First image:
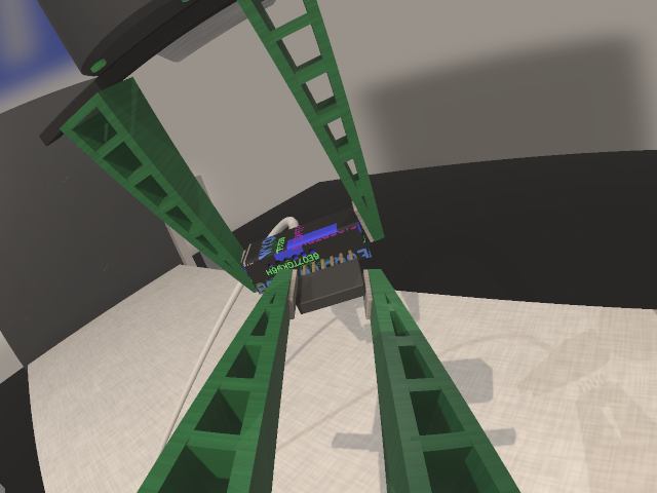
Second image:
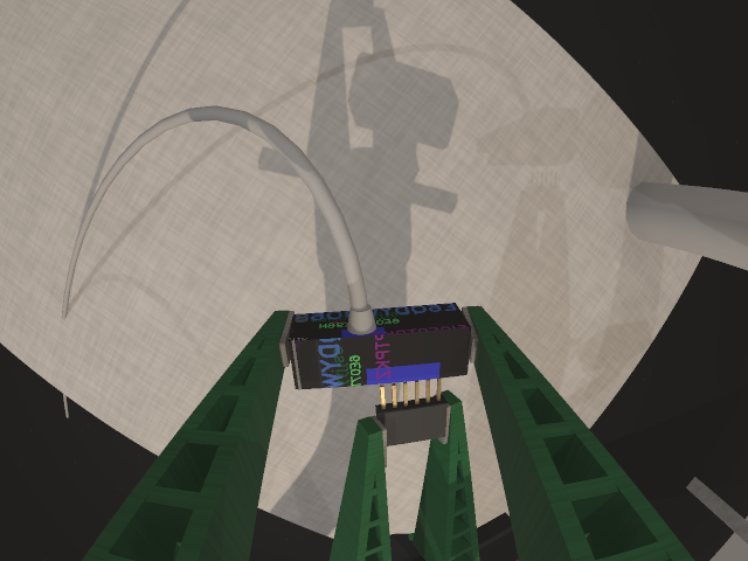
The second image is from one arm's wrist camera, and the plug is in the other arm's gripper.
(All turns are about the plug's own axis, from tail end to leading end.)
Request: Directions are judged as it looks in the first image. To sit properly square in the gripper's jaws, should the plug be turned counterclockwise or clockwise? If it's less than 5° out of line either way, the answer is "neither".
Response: clockwise
